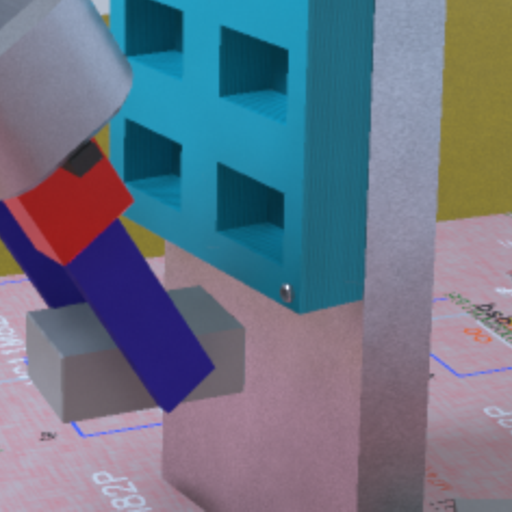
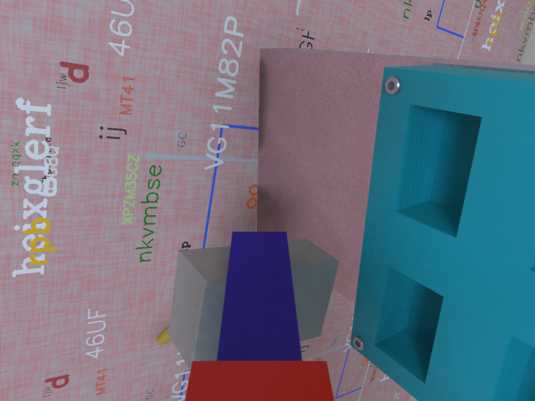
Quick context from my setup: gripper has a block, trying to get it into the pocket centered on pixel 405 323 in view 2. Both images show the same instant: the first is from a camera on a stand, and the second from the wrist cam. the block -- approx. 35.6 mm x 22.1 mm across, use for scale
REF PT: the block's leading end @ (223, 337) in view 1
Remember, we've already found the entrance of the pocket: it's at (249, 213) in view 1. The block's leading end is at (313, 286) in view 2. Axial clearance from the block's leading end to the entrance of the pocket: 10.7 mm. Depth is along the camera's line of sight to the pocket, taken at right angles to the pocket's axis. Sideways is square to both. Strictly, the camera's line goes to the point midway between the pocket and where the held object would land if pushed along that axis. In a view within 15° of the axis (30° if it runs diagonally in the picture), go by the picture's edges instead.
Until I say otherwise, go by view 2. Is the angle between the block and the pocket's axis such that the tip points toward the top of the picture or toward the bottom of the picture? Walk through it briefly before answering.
Tip at (313, 286)
50 mm back along its center line: (211, 305)
If it were straight, that would be at (210, 326)
The difference has a component of 17.7 px toward the top of the picture
At about 2.75 px/mm, that's 17.7 / 2.75 = 6.4 mm
Its rear end leans asin(6.4 / 50) = 7° that way, so its tip points toward the bottom of the picture
Answer: down
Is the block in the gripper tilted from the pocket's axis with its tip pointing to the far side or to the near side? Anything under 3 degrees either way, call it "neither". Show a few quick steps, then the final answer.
Tip at (313, 286)
50 mm back along its center line: (211, 305)
If it were straight, that would be at (210, 326)
The difference has a component of 6.0 px to the near side
At about 1.02 px/mm, that's 6.0 / 1.02 = 5.9 mm
Its rear end leans asin(5.9 / 50) = 7° that way, so its tip points to the far side
Answer: far side
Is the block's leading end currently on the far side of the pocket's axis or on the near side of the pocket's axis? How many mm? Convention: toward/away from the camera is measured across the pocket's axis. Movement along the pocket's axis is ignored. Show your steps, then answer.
View 2: tip at (313, 286), pocket at (405, 323)
View 1: tip at (223, 337), pocket at (249, 213)
Let g be the gap along the axis, d the offset away from view 2's camera, and s the offset downward in view 2
s ≈ -27.1 mm
In view 2 it looks 25.4 mm out along the axis: 0.73 g + 0.68 d + 0.07 s = 25.4
In view 1 it looks 16.2 mm out along the axis: 0.84 g - 0.22 d - 0.49 s = 16.2
Solving: g = 10.9 mm, d = 28.4 mm
Answer: far side, 28.4 mm
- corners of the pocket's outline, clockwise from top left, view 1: (217, 161), (284, 193), (282, 267), (216, 232)
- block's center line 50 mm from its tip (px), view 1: (76, 361)
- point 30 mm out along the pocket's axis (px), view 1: (170, 229)
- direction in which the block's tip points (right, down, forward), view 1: [0.93, -0.08, 0.37]
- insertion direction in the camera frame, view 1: [0.85, -0.10, 0.52]
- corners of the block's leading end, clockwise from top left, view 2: (307, 240), (339, 261), (320, 333), (291, 307)
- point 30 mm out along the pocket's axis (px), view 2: (346, 353)
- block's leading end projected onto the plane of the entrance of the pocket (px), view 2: (332, 278)
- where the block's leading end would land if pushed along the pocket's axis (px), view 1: (250, 330)
